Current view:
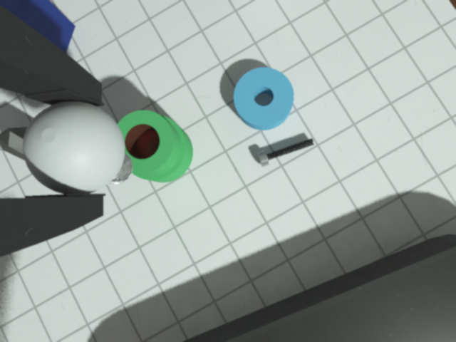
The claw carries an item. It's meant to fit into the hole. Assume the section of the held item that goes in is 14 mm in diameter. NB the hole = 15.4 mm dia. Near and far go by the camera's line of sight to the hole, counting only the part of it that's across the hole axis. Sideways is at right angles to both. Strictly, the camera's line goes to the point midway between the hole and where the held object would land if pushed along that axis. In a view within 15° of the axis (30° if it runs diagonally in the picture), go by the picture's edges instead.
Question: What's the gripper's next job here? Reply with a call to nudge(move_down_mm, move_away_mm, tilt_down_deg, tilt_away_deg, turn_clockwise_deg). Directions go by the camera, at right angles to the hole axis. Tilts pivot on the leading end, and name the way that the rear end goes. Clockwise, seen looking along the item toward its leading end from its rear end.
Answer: nudge(-14.0, -3.1, 5, -4, 0)
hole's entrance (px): (142, 141)
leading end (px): (117, 167)
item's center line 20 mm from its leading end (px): (93, 156)
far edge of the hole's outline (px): (126, 135)
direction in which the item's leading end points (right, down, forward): [0.11, 0.19, 0.98]
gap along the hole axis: 6.9 mm
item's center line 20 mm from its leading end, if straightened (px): (94, 162)
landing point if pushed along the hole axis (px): (123, 169)
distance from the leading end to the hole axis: 14.3 mm
